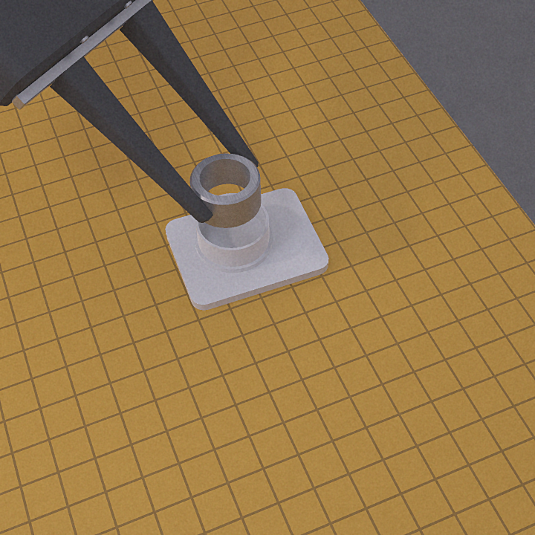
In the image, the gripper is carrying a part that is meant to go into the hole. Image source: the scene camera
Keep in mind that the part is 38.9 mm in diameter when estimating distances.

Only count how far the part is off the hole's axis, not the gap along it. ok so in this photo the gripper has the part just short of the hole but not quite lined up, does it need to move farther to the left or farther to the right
farther to the right
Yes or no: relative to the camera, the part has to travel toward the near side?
No
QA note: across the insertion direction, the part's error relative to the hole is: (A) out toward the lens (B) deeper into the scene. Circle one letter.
A
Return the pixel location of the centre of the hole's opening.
(232, 220)
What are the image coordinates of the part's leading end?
(227, 201)
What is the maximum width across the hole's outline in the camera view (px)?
68 px
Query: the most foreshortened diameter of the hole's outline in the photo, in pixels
52 px
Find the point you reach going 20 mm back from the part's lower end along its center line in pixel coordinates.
(224, 177)
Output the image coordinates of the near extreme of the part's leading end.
(229, 227)
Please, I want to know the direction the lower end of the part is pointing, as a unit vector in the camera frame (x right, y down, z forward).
[0.02, 0.60, 0.80]
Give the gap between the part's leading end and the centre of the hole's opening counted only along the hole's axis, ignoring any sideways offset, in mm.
29.7 mm
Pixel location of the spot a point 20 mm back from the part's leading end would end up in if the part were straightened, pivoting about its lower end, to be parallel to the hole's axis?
(225, 178)
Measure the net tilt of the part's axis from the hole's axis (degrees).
1.8°
